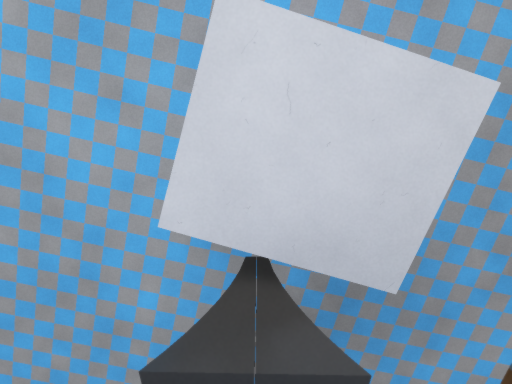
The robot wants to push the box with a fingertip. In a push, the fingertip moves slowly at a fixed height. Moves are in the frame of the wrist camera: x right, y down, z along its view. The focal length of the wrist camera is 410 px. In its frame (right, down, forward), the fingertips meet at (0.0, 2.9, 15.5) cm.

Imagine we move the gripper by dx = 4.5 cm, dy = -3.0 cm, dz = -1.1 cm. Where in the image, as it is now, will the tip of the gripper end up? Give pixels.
(385, 186)

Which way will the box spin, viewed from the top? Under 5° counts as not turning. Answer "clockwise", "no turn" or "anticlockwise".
anticlockwise

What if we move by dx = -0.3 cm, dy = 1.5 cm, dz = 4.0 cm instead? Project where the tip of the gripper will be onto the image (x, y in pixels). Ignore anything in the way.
(250, 284)

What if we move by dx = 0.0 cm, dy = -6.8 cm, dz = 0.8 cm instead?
(256, 92)

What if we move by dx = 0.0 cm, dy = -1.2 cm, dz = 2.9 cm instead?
(256, 228)

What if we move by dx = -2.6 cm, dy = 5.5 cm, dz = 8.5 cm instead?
(211, 334)

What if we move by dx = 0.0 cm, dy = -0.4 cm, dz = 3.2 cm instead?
(256, 246)

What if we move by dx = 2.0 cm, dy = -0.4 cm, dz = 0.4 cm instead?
(307, 253)

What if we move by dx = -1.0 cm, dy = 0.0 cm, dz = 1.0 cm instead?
(230, 262)
